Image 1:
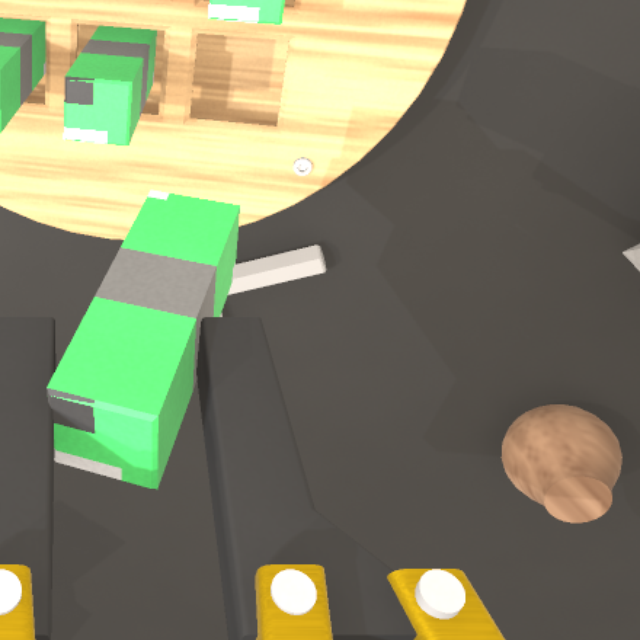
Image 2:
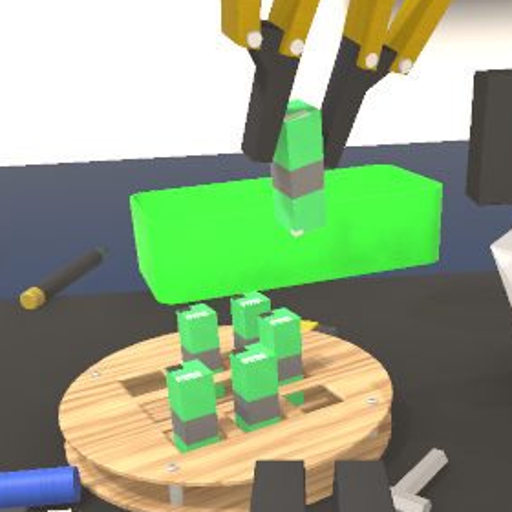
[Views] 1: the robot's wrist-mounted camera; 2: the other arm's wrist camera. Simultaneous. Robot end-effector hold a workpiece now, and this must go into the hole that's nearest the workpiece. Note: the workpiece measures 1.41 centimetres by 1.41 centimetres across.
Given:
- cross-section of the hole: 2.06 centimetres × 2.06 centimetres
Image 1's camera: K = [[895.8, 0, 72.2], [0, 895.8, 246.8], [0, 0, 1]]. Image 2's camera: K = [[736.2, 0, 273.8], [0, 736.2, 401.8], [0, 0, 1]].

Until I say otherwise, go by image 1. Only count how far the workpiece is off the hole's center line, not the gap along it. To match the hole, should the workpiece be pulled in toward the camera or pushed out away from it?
Pulled in
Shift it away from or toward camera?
Toward
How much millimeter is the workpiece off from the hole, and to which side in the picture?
3.7 mm to the left
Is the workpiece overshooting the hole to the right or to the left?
left
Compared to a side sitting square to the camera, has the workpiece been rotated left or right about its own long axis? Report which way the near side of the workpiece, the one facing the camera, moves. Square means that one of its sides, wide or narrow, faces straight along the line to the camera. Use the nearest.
left
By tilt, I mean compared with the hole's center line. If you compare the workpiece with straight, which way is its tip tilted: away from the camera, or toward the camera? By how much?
Toward the camera, 12 degrees
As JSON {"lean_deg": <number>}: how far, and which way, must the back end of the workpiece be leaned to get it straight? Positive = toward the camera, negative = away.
{"lean_deg": 12}
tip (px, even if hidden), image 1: (194, 231)
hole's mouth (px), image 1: (237, 81)
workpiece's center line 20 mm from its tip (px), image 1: (158, 313)
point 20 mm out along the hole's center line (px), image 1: (233, 111)
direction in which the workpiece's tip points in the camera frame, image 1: [0.36, -0.60, 0.71]
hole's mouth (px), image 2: (313, 395)
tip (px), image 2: (301, 224)
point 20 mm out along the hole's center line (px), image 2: (312, 354)
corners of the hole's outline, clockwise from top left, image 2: (281, 393), (320, 381), (346, 398), (305, 411)
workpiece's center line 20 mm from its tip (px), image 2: (297, 175)
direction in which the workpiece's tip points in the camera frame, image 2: [0.09, 0.73, 0.68]
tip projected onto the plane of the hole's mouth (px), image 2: (306, 398)
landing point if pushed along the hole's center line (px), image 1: (221, 82)
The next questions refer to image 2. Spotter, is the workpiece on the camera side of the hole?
Yes
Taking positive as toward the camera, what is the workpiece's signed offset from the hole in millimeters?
+2.4 mm
